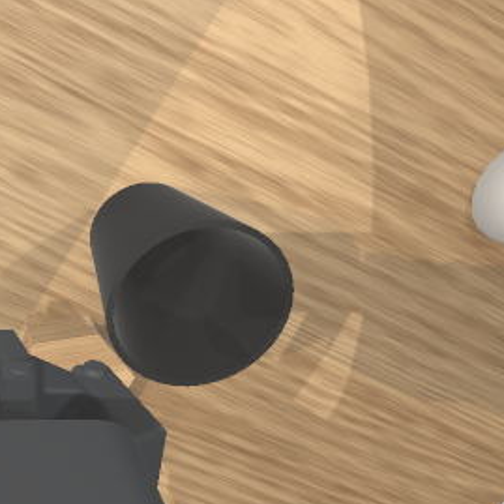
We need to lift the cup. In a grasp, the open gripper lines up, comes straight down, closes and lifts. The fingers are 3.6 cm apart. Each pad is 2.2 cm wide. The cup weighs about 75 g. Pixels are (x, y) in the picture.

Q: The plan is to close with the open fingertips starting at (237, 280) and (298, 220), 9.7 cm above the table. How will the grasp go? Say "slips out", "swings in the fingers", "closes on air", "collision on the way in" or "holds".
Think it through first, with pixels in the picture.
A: Way in: clear.
Between the pads: nothing. They close 0.4 cm short of it.
Answer: closes on air
